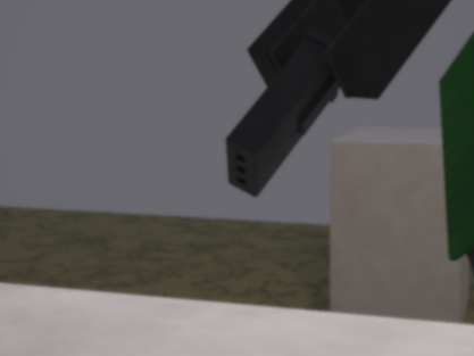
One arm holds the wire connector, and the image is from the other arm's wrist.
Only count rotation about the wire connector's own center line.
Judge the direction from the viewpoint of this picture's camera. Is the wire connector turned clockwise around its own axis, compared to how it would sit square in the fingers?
Yes

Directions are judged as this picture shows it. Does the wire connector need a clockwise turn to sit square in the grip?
No
